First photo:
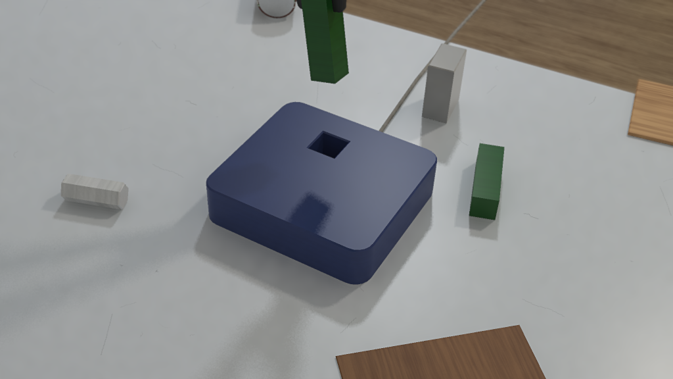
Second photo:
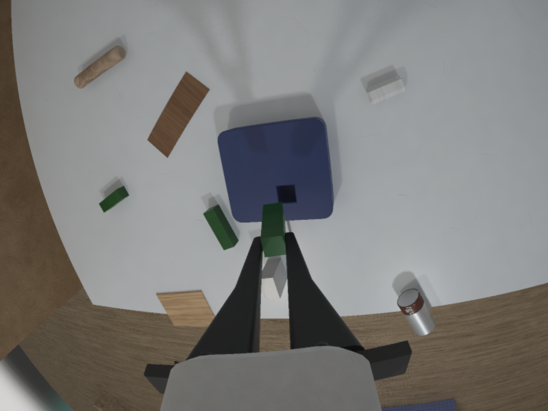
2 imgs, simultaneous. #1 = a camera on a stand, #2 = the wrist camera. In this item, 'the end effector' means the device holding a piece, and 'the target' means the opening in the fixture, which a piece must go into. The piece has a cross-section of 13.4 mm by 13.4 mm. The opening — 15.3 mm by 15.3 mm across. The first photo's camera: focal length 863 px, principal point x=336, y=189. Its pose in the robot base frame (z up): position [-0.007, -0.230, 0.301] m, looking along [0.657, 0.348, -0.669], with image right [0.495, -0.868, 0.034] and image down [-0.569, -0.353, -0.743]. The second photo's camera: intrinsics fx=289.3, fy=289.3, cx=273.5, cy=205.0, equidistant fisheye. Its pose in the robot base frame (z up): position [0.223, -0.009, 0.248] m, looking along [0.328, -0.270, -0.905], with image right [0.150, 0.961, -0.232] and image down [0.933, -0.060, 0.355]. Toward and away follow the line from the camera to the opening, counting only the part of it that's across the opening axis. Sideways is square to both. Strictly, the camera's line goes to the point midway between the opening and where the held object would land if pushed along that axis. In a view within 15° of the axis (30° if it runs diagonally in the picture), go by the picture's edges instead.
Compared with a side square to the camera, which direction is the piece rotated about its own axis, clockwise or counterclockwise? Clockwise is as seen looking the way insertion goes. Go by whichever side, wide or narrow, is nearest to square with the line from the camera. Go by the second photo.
counterclockwise

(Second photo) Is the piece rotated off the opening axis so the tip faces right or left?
left

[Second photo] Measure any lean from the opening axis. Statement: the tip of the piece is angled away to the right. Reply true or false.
false
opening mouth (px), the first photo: x=328, y=144
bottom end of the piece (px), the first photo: x=329, y=76
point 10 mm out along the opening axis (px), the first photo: x=329, y=129
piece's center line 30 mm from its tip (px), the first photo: x=323, y=16
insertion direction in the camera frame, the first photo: [-0.03, 0.74, 0.67]
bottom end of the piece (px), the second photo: x=274, y=211
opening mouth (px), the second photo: x=286, y=194
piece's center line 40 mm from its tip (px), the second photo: x=274, y=243
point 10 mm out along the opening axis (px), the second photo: x=283, y=198
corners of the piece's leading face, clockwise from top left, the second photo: x=263, y=204, x=282, y=201, x=284, y=218, x=266, y=221
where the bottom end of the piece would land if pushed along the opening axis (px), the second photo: x=285, y=192
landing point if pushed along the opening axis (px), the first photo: x=327, y=145
